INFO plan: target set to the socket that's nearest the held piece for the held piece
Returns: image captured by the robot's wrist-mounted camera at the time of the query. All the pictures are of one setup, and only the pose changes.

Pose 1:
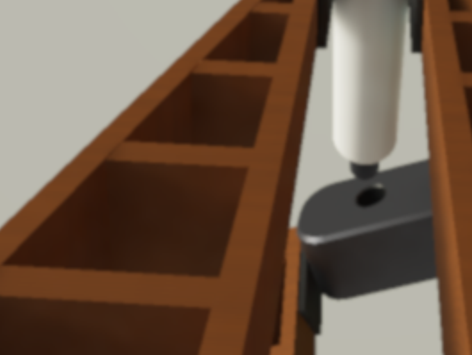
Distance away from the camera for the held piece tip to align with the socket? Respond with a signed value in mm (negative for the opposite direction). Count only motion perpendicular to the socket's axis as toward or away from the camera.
5.6
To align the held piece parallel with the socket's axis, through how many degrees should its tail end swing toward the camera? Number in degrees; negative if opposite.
-30
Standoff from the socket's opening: 10.6 mm

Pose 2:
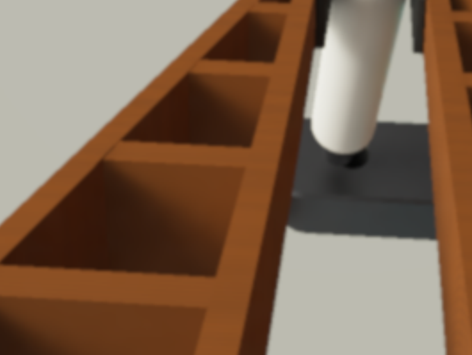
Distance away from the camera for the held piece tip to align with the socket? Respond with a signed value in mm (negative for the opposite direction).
2.8
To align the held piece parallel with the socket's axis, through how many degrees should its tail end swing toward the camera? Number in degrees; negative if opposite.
-3
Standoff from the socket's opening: 5.0 mm

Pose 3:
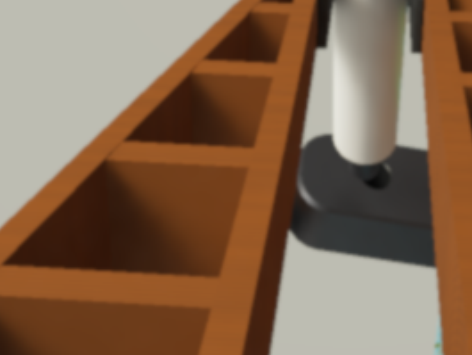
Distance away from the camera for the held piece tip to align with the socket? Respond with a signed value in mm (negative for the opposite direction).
6.0
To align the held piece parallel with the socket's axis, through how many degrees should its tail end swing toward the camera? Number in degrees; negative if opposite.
-6
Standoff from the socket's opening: 9.1 mm

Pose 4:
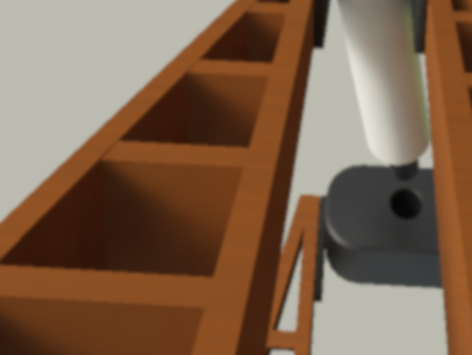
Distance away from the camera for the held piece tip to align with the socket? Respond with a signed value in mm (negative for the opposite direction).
-1.8
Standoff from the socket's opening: 11.3 mm

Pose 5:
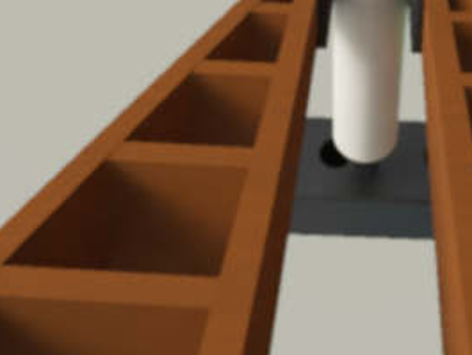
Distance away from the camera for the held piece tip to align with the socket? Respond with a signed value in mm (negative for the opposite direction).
3.2
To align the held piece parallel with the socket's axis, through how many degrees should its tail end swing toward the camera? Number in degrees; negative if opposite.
0
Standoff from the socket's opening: 1.1 mm

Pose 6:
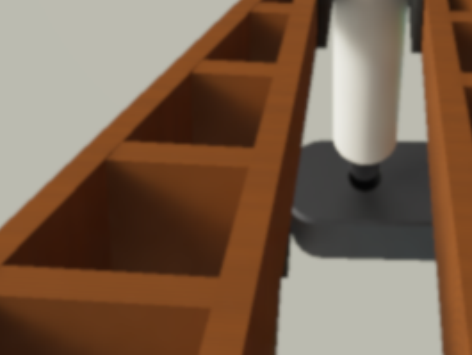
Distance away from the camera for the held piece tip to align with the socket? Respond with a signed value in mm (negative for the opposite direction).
1.3
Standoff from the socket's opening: 6.0 mm
